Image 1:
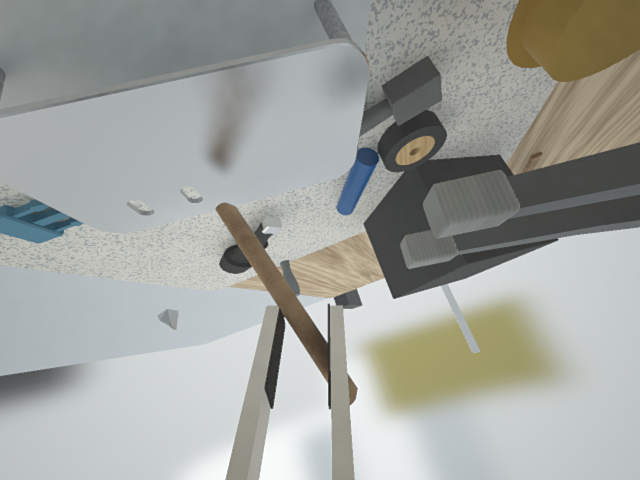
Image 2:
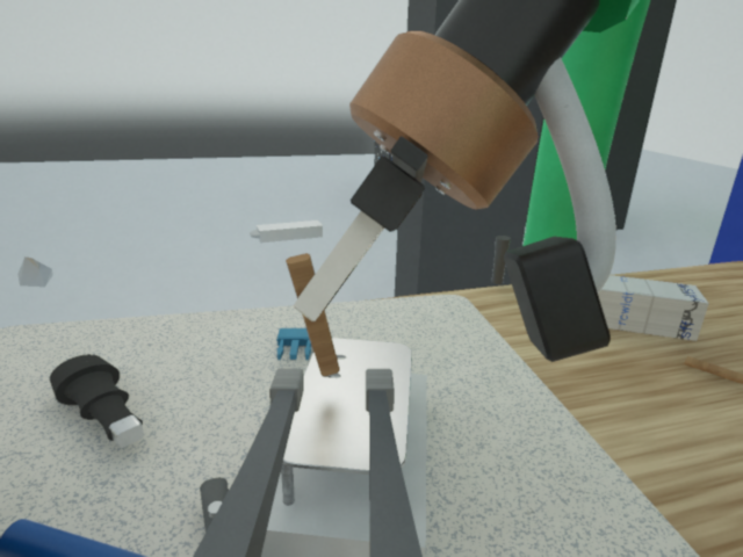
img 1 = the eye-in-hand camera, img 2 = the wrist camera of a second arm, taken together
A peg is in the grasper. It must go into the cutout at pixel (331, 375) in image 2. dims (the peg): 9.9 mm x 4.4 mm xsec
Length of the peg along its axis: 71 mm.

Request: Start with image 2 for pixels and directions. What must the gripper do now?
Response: Swing the peg's rear end 10° to the right and 17° further from the camera, pivoting on its leading end. Roll it 18° clockwise, as seen from its rear end. Shift the peg 11.6 mm further from the camera. Then guide it straight in.
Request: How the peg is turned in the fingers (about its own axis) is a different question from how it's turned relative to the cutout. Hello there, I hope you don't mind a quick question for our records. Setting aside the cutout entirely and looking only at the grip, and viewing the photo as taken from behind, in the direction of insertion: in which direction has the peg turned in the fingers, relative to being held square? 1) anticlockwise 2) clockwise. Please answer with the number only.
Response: 1
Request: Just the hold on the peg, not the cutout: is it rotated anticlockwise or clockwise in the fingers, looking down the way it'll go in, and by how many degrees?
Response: Anticlockwise, 13°
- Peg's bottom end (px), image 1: [226, 208]
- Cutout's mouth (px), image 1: [191, 195]
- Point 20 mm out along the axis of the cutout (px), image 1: [198, 245]
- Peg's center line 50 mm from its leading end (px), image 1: [309, 334]
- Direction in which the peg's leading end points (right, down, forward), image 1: [-0.58, -0.79, 0.20]
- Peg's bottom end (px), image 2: [330, 371]
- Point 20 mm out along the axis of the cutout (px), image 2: [330, 341]
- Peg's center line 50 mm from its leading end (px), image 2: [309, 296]
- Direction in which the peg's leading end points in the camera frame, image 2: [0.12, 0.75, 0.65]
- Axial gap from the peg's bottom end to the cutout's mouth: 10.1 mm
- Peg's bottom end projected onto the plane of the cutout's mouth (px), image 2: [330, 388]
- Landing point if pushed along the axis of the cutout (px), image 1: [221, 184]
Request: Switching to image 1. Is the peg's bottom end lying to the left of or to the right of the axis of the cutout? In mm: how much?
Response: Right, 10.4 mm
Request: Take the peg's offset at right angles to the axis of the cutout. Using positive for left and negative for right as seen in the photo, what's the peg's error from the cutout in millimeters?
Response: -10.4 mm
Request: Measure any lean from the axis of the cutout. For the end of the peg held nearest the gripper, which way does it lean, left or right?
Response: right
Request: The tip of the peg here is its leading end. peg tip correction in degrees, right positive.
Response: 20
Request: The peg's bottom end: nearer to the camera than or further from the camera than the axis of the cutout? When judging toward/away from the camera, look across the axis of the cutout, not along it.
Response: Nearer
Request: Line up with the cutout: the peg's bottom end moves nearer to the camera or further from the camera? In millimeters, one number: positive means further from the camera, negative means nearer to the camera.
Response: 5.2
